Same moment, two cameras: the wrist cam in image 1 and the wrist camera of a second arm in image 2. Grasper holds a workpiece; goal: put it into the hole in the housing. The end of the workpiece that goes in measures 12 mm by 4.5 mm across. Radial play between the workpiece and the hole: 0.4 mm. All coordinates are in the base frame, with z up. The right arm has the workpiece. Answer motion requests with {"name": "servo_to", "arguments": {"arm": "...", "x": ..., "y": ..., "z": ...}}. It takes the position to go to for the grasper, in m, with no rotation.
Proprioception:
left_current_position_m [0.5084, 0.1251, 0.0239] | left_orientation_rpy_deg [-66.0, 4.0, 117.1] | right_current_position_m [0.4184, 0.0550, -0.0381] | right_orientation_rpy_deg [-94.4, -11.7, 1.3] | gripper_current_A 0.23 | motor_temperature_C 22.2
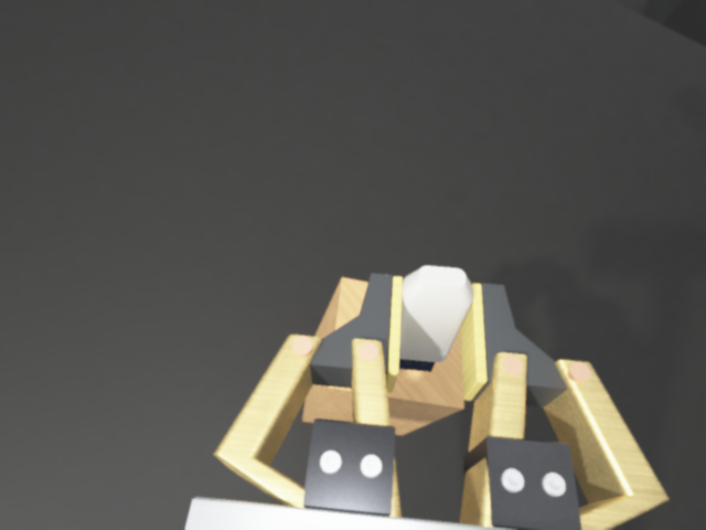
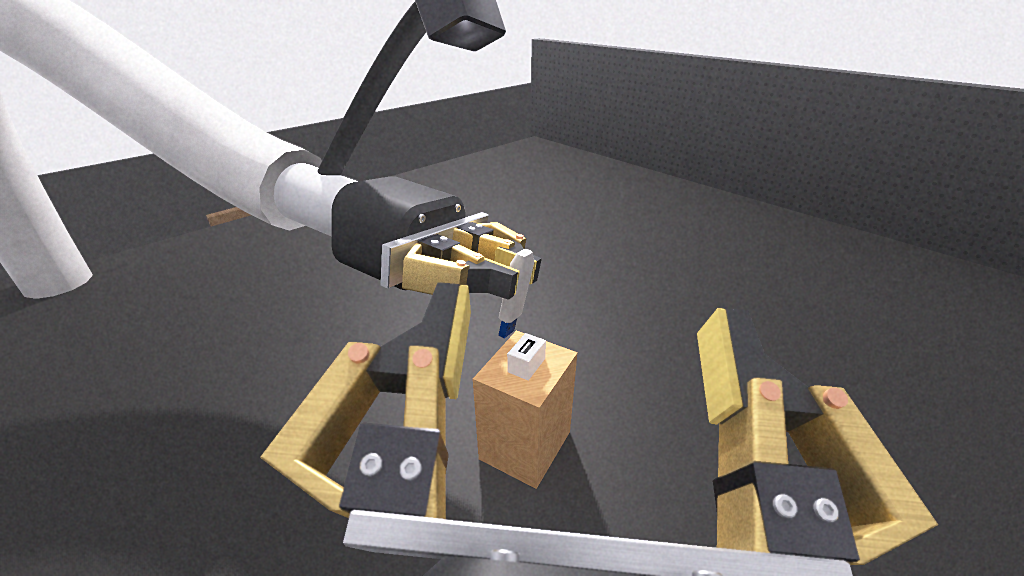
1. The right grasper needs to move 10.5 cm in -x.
{"name": "servo_to", "arguments": {"arm": "right", "x": 0.3134, "y": 0.0550, "z": -0.0381}}
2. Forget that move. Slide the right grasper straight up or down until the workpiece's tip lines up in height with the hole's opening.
{"name": "servo_to", "arguments": {"arm": "right", "x": 0.4184, "y": 0.0550, "z": -0.0417}}
